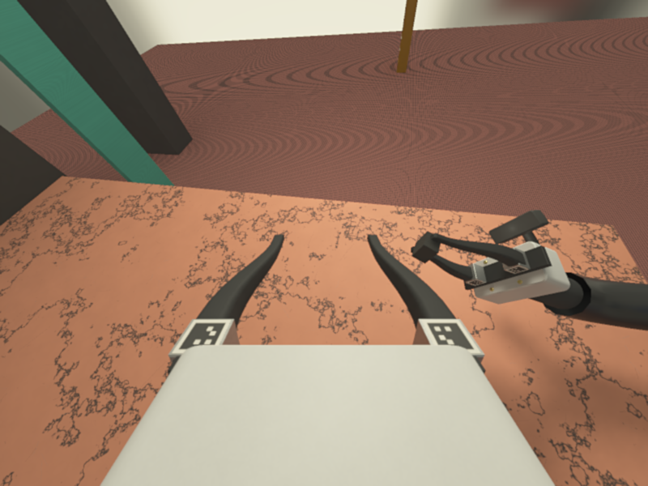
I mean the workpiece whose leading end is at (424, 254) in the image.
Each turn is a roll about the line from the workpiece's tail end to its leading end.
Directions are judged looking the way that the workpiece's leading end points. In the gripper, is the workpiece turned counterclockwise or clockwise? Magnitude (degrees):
10° clockwise
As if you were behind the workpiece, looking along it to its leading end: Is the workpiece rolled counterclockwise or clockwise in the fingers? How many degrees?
10° clockwise
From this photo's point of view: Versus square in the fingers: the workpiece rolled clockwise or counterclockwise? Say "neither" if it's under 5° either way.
Counterclockwise
